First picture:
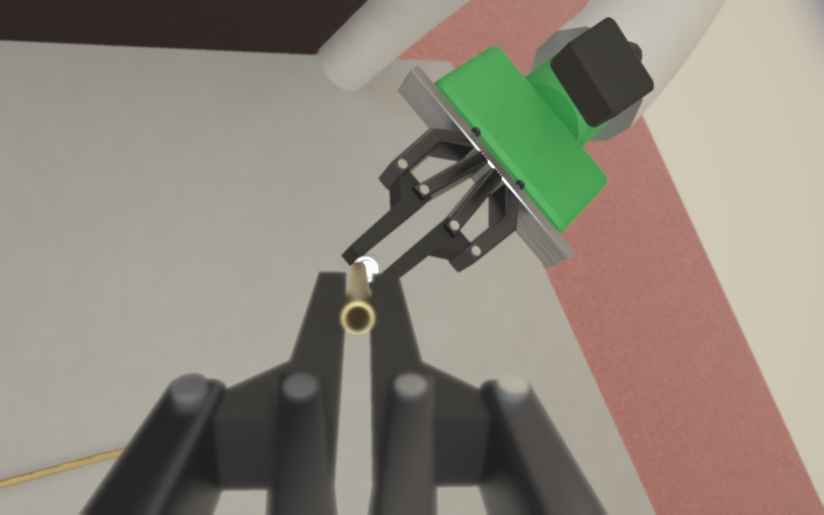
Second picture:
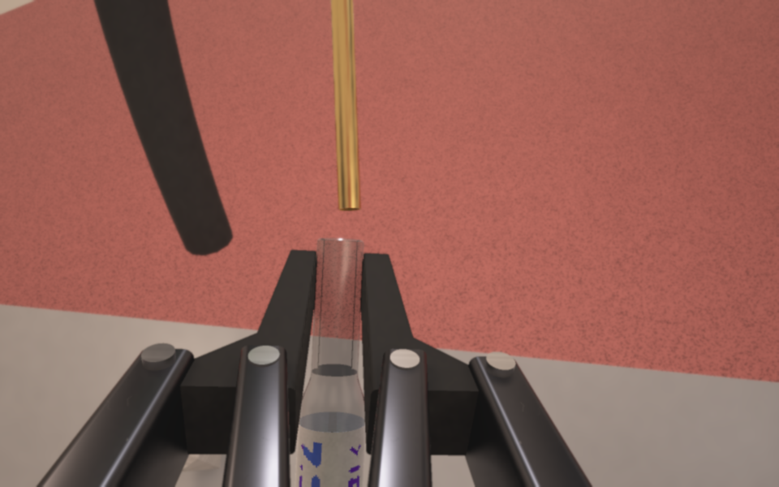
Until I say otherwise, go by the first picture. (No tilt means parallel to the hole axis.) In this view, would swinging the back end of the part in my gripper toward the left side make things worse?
No

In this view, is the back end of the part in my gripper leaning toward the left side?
No

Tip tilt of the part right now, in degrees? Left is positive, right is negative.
+1.7°

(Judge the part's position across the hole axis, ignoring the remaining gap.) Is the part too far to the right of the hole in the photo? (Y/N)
N

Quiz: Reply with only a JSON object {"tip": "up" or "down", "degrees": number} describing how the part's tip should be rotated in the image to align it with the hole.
{"tip": "down", "degrees": 4.7}

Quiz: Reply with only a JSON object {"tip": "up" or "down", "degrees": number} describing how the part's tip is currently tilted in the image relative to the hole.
{"tip": "up", "degrees": 4.7}
